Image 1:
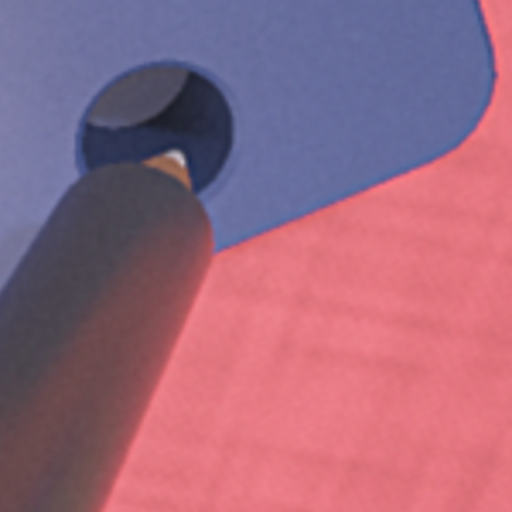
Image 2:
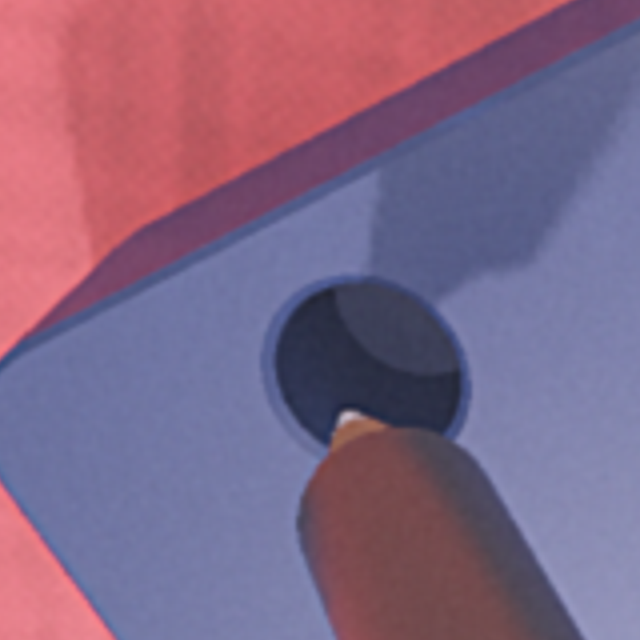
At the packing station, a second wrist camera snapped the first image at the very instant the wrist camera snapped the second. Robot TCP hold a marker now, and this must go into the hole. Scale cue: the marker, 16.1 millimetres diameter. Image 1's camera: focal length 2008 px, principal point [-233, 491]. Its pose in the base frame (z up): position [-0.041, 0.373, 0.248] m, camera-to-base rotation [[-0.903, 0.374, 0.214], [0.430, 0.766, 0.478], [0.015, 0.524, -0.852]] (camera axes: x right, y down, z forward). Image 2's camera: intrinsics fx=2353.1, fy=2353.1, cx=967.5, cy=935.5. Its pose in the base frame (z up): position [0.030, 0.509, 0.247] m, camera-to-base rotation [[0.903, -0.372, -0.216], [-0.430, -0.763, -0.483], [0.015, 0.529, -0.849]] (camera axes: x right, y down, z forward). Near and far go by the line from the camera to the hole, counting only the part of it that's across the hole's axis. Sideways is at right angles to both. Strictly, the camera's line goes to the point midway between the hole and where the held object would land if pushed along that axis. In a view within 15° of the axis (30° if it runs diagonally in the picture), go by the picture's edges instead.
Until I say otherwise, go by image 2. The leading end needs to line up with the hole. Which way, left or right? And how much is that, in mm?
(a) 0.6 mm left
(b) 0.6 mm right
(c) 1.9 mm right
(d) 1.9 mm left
a
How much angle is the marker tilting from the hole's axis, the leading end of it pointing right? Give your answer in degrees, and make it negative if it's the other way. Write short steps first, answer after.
Leading end at [349, 420]
30 mm back along its center line: [413, 551]
If it were straight, that would be at [268, 553]
The difference has a component of 122.9 px right
At about 13.45 px/mm, that's 122.9 / 13.45 = 9.1 mm
Its back end leans asin(9.1 / 30) = 18° that way, so its leading end points left
Answer: -18
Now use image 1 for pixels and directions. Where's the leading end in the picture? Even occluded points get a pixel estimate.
[175, 158]
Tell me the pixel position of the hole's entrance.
[159, 142]
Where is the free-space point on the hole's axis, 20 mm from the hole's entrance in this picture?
[195, 215]
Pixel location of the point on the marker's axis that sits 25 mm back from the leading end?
[129, 244]
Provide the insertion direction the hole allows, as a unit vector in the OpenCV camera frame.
[-0.01, -0.52, 0.85]
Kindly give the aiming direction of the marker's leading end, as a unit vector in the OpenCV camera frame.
[0.34, -0.47, 0.81]
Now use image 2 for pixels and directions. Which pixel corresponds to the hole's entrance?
[366, 378]
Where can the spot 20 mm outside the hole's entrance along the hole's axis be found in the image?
[317, 456]
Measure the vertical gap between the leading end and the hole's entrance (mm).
7.7 mm
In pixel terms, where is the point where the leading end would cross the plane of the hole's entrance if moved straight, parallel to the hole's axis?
[366, 391]
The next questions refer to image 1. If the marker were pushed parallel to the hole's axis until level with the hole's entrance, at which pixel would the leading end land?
[162, 131]
